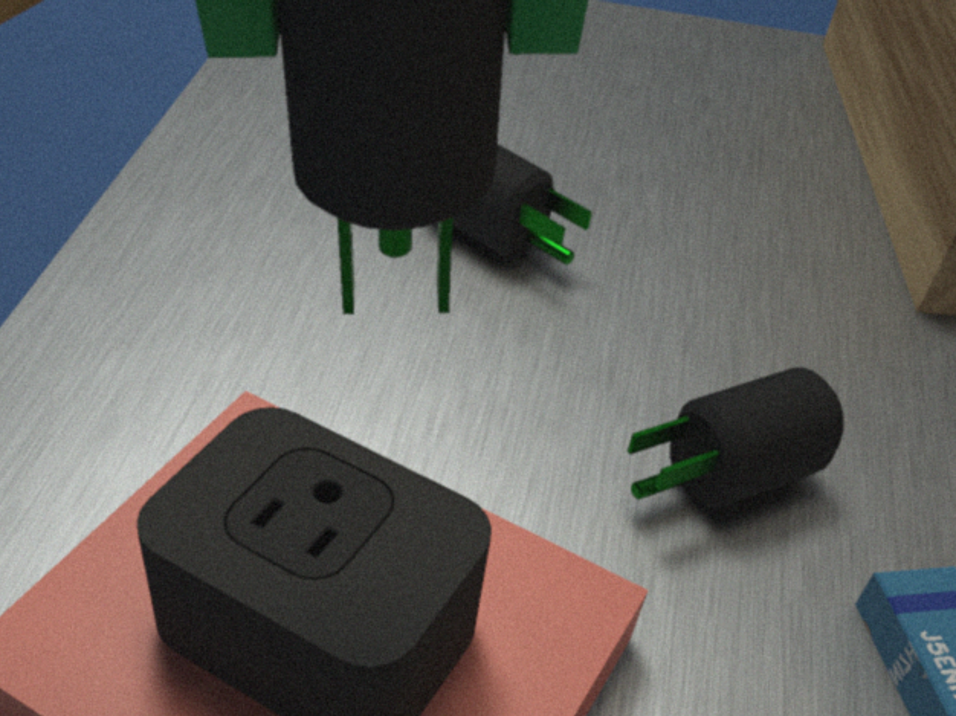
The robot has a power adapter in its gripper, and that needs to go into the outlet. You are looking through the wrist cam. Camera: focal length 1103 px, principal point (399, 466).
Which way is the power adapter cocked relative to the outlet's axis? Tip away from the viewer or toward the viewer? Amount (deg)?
away, 1 degree
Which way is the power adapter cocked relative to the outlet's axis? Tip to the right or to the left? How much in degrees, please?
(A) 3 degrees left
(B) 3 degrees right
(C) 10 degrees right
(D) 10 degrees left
B
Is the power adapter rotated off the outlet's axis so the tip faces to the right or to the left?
right
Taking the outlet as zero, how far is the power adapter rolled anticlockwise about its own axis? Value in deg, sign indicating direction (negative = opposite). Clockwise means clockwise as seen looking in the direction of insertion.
33
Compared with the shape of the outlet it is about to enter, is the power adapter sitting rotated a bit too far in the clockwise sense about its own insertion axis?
No
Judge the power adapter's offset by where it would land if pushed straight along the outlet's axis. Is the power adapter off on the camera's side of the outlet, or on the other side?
the camera's side
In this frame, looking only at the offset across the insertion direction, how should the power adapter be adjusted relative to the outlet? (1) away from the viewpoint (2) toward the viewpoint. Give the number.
1
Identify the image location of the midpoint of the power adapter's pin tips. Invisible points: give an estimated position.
(395, 276)
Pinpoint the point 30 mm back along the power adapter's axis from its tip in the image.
(393, 75)
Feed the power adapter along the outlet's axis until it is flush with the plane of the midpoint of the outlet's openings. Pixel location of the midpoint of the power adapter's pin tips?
(378, 577)
